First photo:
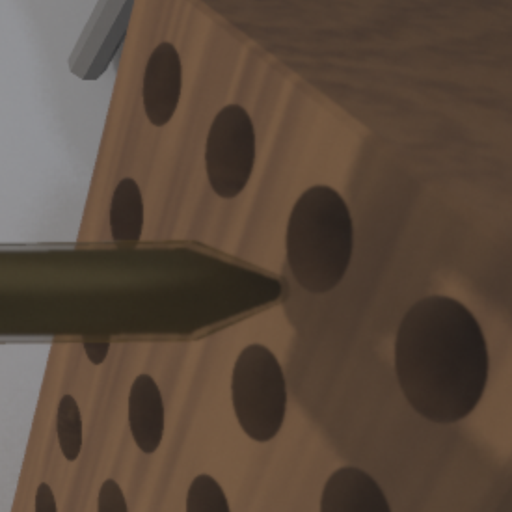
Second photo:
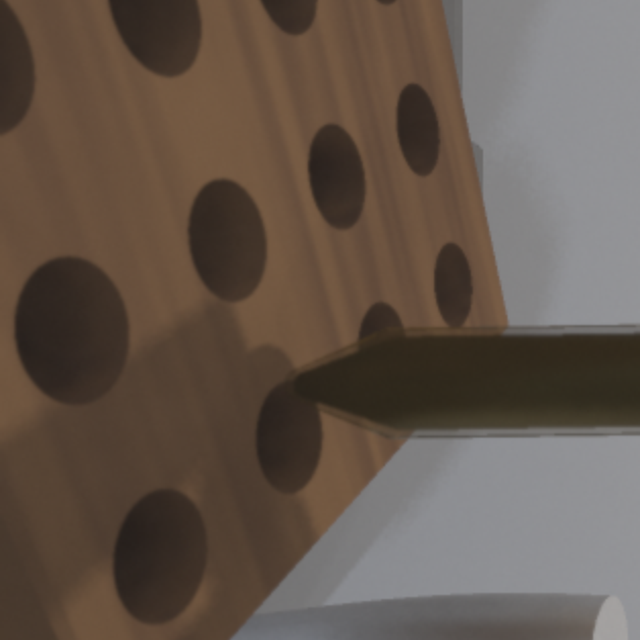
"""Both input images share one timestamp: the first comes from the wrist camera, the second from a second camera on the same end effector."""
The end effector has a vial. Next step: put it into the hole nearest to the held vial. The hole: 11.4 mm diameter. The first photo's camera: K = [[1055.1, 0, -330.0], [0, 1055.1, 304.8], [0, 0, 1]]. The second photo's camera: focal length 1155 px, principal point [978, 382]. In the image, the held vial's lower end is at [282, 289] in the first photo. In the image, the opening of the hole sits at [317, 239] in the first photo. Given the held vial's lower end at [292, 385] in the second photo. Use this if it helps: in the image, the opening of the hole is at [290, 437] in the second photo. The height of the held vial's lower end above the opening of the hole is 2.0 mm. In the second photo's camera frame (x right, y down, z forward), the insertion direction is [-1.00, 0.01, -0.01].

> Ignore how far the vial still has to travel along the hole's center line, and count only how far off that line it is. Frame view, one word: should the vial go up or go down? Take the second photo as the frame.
down
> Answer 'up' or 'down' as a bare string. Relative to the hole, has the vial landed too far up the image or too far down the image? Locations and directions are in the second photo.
up
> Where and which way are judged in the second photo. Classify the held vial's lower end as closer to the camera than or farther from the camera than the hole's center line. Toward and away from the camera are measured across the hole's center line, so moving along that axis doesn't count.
closer
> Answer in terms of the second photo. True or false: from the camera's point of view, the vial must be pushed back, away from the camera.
True
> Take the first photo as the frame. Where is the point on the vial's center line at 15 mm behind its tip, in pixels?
[143, 291]
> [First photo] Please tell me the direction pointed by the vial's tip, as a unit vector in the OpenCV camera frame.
[1.00, -0.01, 0.01]
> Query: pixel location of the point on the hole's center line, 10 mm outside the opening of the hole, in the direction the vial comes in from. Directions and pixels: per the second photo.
[390, 435]
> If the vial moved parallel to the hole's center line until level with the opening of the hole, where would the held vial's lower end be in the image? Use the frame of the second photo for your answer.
[271, 385]
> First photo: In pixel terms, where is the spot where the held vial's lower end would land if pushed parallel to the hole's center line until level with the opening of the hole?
[300, 289]
